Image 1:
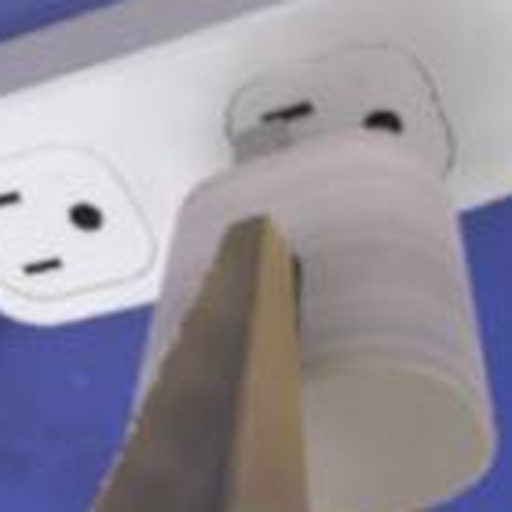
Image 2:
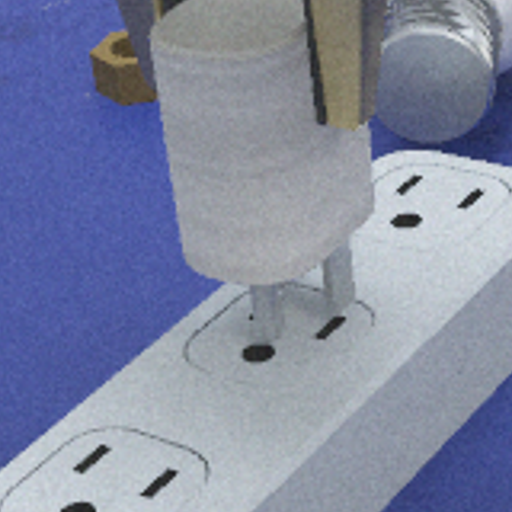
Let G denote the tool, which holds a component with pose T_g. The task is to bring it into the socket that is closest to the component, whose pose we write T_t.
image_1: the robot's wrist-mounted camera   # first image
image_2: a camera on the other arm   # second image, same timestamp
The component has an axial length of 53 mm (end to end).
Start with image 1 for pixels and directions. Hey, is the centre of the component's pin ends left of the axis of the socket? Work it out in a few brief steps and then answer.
Tip at (316, 153), socket at (341, 140)
Gap along the axis ≈ 1.4 mm
Pushed straight in, it lands at (316, 147)
Its miss has a component of 24.5 px left
Scale that way ≈ 7.51 px/mm
Offset = 24.5 / 7.51 = 3.3 mm
Answer: Yes
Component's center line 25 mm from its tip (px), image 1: (313, 272)
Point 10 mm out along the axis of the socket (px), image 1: (341, 182)
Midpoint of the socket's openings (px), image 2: (279, 334)
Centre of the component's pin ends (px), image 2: (291, 316)
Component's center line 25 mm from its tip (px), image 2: (274, 178)
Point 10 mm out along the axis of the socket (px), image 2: (272, 280)
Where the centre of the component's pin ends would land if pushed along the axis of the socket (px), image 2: (292, 323)
